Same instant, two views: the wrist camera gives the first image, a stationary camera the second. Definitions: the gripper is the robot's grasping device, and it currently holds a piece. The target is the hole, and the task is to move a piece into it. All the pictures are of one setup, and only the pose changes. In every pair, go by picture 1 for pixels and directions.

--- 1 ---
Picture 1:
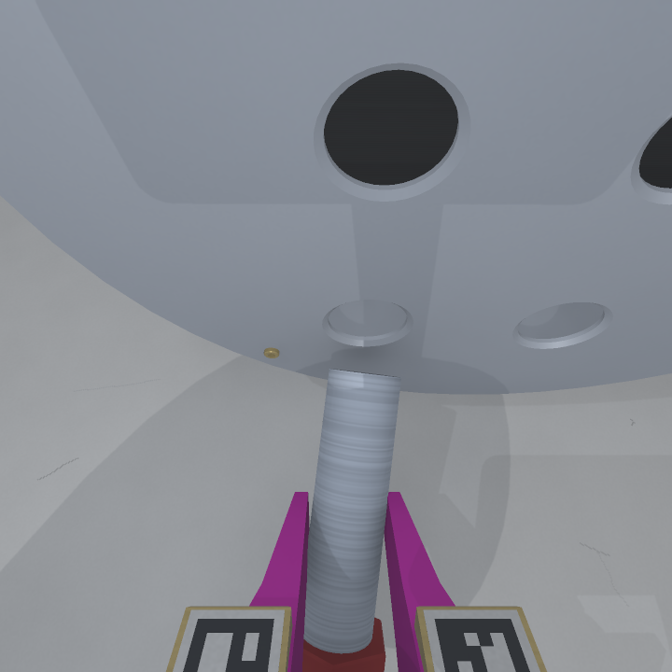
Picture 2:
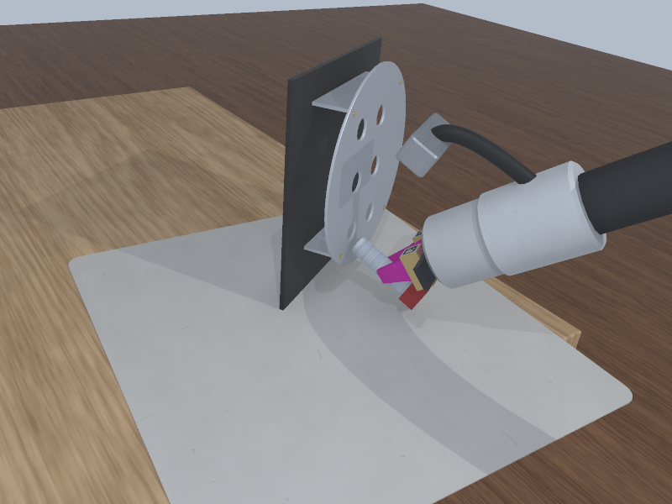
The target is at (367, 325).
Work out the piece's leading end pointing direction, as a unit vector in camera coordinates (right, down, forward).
[0.12, -0.99, 0.06]

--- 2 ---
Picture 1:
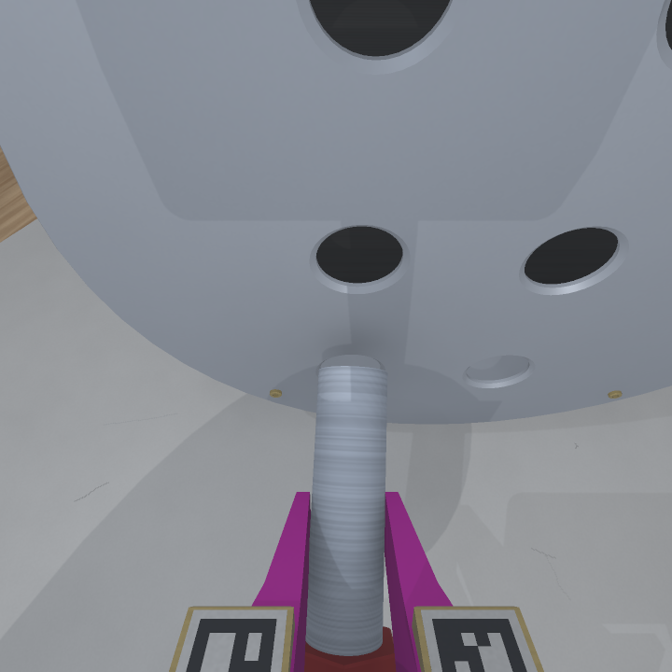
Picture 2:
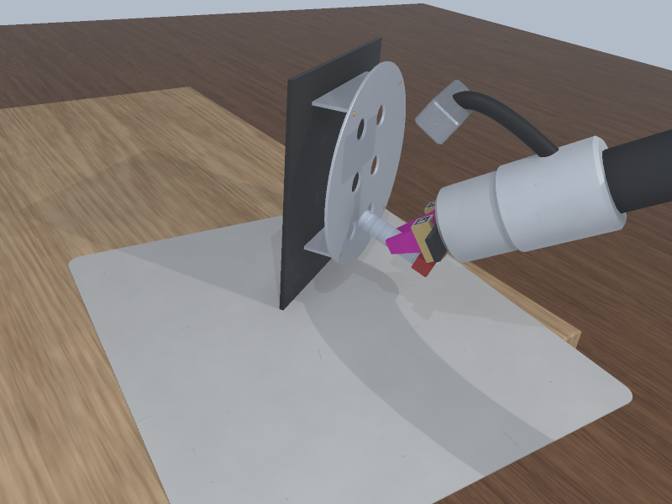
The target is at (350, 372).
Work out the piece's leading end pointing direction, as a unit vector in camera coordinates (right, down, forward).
[0.05, -0.97, 0.23]

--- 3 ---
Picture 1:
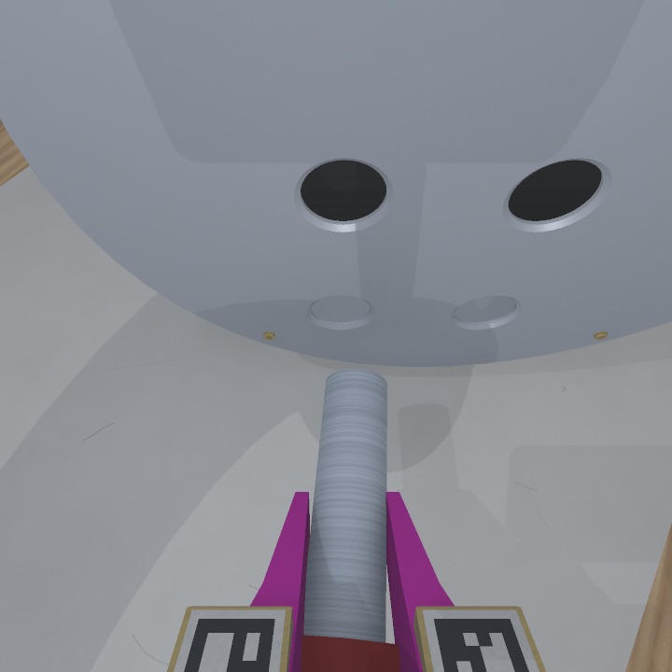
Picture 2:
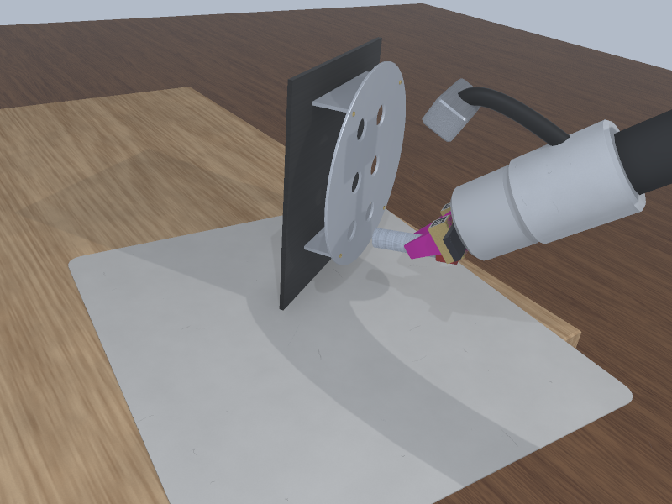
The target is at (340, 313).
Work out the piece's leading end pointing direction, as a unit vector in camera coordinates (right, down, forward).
[0.08, -0.80, 0.60]

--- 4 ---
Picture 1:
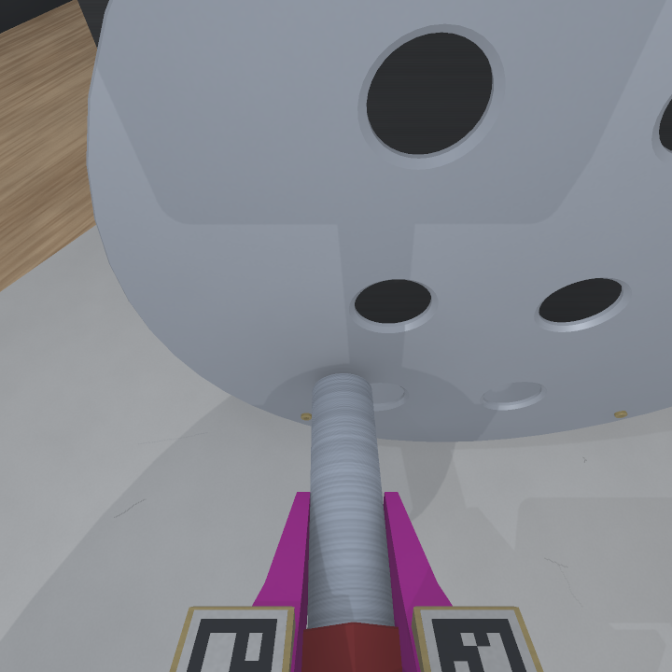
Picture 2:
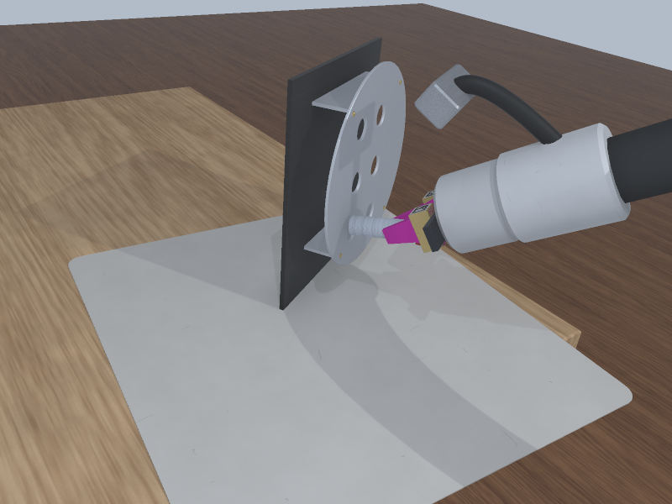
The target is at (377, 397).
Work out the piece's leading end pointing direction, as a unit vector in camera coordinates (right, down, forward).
[-0.02, -0.71, 0.70]
